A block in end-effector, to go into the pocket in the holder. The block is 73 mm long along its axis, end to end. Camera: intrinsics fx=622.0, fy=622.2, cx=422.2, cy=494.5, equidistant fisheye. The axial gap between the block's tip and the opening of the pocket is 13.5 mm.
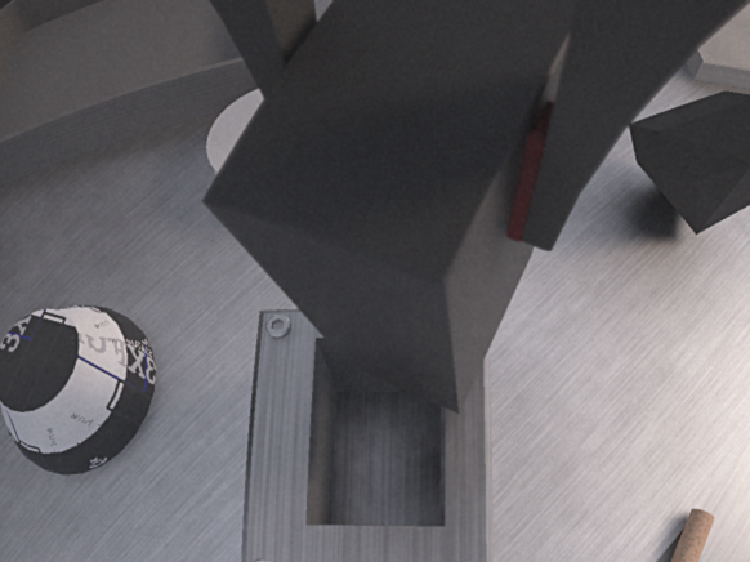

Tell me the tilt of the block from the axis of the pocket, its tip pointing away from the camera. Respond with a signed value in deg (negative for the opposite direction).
8.9

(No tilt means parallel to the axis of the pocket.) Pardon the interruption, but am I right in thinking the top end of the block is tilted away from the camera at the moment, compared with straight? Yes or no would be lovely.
No

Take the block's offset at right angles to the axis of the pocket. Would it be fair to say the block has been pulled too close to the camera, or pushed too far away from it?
pushed

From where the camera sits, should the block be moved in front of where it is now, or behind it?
in front

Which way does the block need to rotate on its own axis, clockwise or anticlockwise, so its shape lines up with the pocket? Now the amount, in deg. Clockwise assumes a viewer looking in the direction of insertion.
Anticlockwise, 24.4°

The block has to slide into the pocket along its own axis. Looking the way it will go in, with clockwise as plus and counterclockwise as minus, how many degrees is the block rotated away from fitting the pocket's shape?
+24.4°

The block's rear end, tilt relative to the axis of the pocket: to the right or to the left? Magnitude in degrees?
Left, 4.7°

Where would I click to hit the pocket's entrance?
[377, 427]

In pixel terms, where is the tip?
[442, 308]

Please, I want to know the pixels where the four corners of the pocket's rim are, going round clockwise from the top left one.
[315, 338], [445, 337], [445, 526], [305, 524]

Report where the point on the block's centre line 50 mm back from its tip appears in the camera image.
[425, 189]

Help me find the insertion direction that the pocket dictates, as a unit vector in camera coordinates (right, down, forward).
[0.00, 0.17, 0.99]

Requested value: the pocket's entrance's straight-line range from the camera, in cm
13.1 cm

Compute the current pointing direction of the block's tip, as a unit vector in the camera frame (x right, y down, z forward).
[0.07, 0.01, 1.00]

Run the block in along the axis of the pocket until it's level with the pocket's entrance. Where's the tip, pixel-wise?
[440, 335]

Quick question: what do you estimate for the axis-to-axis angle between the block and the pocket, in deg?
10.1°
